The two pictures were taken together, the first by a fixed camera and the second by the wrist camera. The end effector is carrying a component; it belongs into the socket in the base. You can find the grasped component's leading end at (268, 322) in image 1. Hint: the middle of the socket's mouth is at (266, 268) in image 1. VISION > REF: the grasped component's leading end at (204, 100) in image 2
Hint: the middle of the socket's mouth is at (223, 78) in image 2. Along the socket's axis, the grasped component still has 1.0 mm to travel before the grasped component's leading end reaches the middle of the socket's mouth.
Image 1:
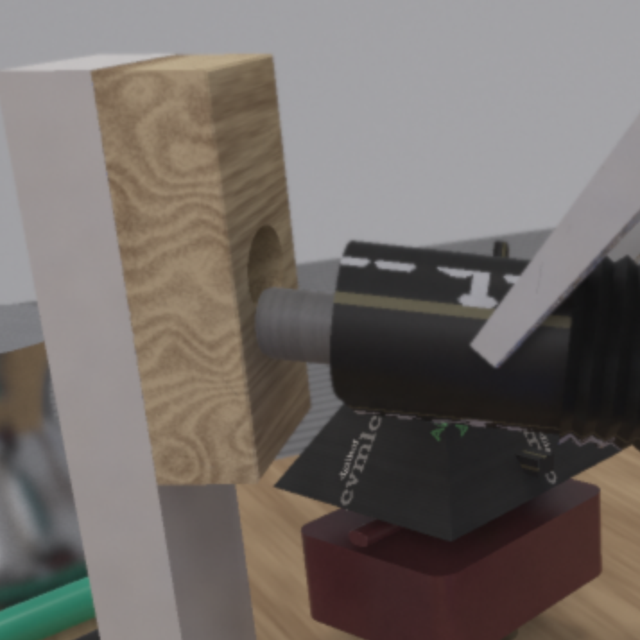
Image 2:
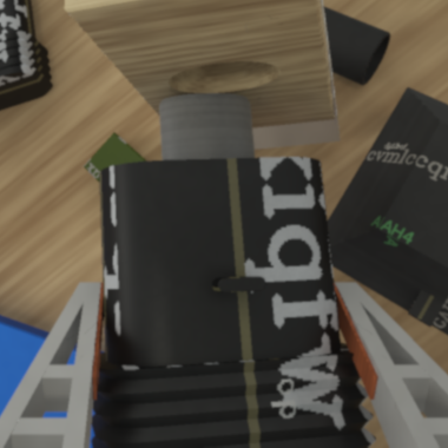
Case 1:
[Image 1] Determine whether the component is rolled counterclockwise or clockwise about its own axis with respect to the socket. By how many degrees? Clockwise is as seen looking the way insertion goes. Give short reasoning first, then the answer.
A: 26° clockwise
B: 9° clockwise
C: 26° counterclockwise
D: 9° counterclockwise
Across its tip, its midline runs from (264, 355) to (272, 290)
Matched to the socket, that would run from (268, 354) to (269, 290)
So it's rolled about 26° clockwise
Final answer: A
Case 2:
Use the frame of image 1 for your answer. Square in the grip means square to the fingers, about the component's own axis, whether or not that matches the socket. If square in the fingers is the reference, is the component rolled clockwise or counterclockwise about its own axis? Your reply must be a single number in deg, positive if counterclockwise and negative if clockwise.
-7
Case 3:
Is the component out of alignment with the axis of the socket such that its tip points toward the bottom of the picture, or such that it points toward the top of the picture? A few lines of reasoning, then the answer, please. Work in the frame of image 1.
Tip at (268, 322)
50 mm back along its center line: (568, 355)
If it were straight, that would be at (569, 318)
The difference has a component of 36.8 px toward the bottom of the picture
At about 6.02 px/mm, that's 36.8 / 6.02 = 6.1 mm
Its tail end leans asin(6.1 / 50) = 7° that way, so its tip points toward the top of the picture
Final answer: up
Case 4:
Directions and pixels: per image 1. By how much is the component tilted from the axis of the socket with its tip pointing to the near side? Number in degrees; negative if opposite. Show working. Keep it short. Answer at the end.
If it were straight, the component would be seen about 74° from end-on
It's seen about 77° from end-on
Its tail end leans 77 - 74 = 3° to the far side, so its tip points to the near side
Final answer: 3
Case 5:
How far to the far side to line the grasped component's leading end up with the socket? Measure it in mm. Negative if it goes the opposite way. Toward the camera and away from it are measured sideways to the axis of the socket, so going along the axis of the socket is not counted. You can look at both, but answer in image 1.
3.7
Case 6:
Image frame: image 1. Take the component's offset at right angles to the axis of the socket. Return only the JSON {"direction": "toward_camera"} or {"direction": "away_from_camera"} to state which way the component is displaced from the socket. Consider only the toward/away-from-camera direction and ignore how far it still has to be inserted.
{"direction": "toward_camera"}
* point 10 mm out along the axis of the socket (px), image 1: (325, 268)
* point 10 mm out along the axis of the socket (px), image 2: (225, 126)
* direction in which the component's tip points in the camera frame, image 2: [-0.05, -0.98, 0.22]
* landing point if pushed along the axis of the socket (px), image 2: (204, 96)
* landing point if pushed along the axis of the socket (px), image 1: (262, 322)
